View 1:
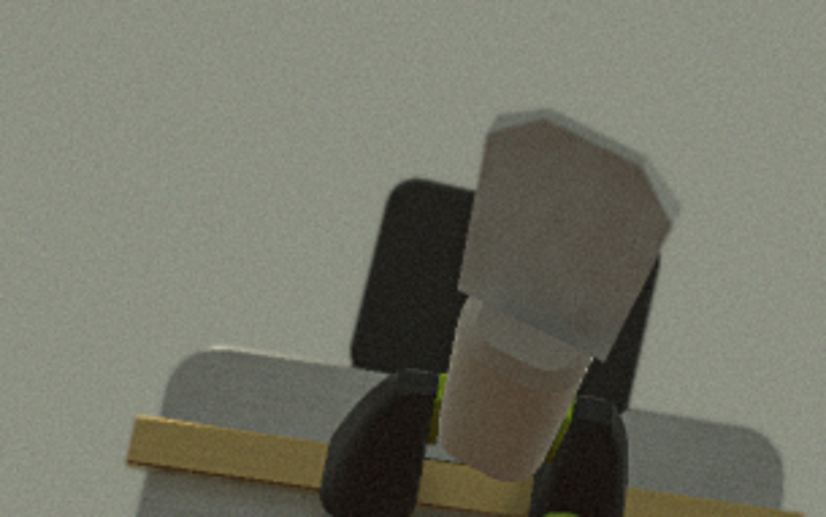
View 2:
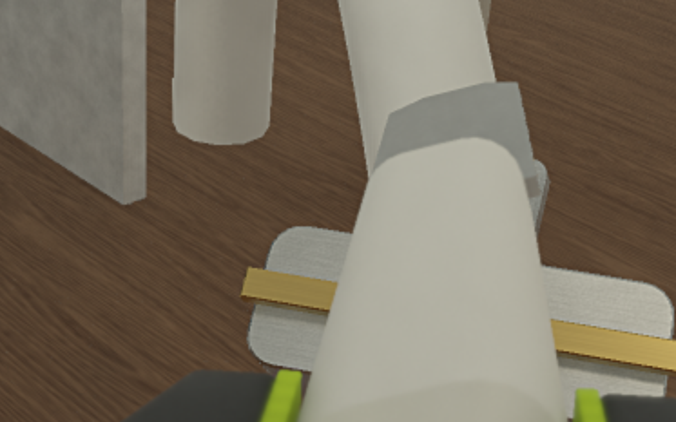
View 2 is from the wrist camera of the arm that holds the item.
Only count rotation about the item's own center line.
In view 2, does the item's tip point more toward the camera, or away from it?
away

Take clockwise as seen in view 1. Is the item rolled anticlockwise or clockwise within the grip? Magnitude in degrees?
18° clockwise
